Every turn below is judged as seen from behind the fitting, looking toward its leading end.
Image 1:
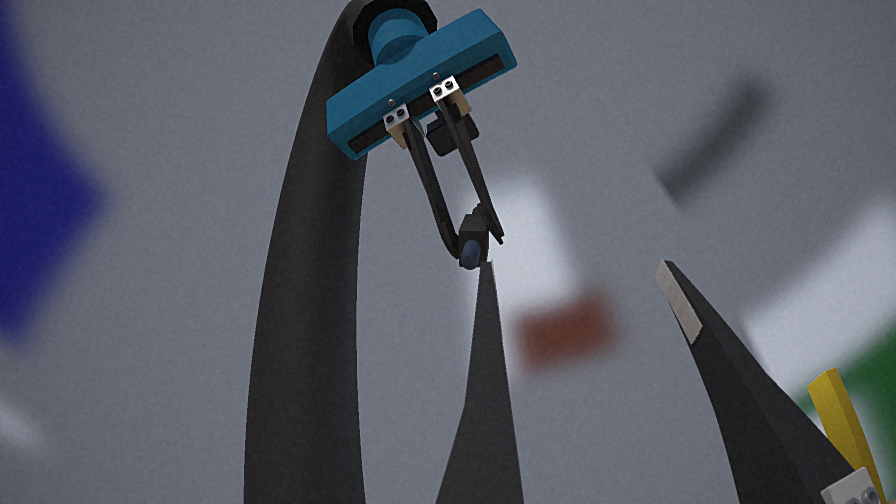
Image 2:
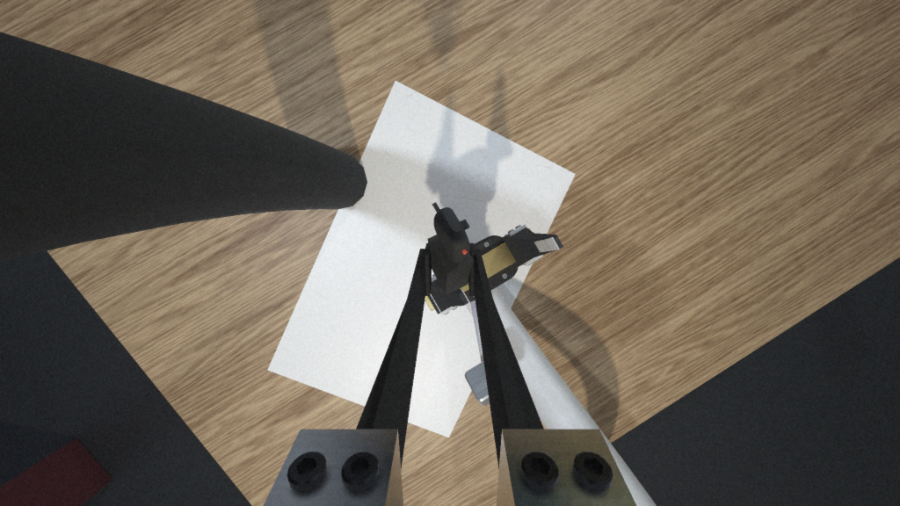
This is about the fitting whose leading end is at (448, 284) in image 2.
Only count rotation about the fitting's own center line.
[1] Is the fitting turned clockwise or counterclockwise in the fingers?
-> Counterclockwise
